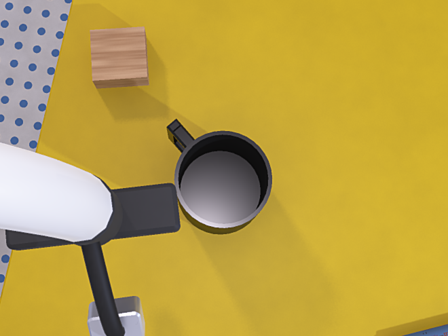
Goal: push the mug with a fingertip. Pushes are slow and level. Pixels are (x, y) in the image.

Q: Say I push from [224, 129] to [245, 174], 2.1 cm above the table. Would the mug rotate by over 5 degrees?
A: Yes.
